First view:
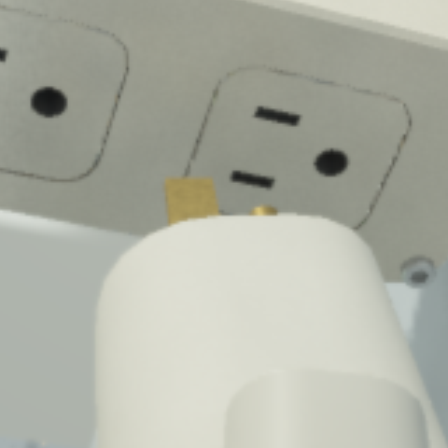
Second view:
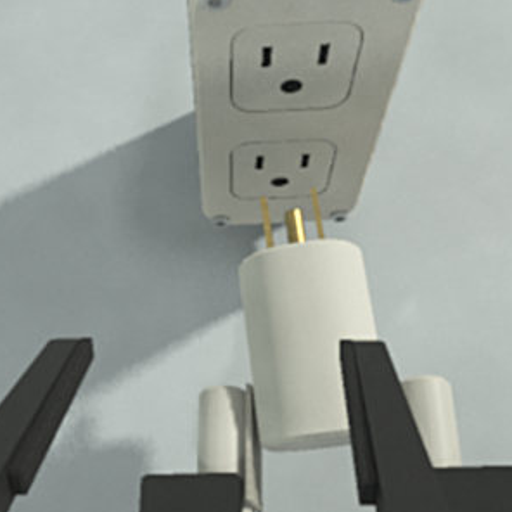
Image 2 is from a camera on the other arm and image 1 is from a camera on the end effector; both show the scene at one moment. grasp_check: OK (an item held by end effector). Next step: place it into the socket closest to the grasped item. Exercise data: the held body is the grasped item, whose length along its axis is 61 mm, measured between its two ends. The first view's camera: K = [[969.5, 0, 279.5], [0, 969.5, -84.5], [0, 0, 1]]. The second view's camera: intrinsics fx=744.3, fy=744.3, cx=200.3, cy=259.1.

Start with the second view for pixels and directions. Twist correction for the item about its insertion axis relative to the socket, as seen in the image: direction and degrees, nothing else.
clockwise 10°
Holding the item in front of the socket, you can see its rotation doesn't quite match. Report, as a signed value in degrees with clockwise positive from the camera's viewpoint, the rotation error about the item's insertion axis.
-10 degrees
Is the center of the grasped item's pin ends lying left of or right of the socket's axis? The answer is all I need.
Right
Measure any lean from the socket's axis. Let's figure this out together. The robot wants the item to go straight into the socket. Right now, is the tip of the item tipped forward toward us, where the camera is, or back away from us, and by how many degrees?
Forward toward us, 6 degrees.
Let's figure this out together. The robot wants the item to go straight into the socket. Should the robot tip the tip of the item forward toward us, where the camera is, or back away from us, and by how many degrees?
Back away from us, 6 degrees.
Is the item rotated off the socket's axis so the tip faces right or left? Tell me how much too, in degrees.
3° left
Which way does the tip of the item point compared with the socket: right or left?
Left
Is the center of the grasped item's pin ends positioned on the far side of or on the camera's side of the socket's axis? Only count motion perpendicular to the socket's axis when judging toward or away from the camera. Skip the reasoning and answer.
Camera's side
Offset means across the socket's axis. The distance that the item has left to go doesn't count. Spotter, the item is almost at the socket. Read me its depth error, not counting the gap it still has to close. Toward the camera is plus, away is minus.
+12.5 mm
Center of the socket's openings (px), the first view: [296, 155]
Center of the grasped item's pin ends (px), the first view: [220, 218]
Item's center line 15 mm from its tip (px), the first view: [237, 300]
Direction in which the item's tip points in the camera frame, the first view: [-0.19, -0.39, 0.90]
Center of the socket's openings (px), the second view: [281, 171]
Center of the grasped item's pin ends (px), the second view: [290, 203]
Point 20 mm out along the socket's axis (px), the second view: [286, 234]
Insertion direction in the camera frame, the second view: [-0.03, -0.91, 0.42]
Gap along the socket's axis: 17.5 mm
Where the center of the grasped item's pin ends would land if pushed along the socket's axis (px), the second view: [285, 146]
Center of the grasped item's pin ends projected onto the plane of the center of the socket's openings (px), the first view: [218, 136]
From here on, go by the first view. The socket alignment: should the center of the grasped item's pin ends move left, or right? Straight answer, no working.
Right
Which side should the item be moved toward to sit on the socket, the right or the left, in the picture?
right
